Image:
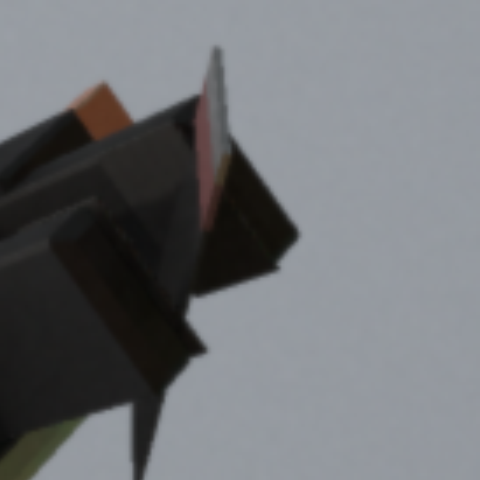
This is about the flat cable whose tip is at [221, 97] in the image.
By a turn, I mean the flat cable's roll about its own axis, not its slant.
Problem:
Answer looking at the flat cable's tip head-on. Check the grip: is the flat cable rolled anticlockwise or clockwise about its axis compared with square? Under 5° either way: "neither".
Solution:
anticlockwise
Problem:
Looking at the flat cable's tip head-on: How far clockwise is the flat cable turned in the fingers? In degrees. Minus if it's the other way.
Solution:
-33
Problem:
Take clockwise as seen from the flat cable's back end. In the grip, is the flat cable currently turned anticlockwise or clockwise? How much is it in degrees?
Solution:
33° clockwise
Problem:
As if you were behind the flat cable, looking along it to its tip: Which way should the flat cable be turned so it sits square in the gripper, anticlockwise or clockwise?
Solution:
anticlockwise
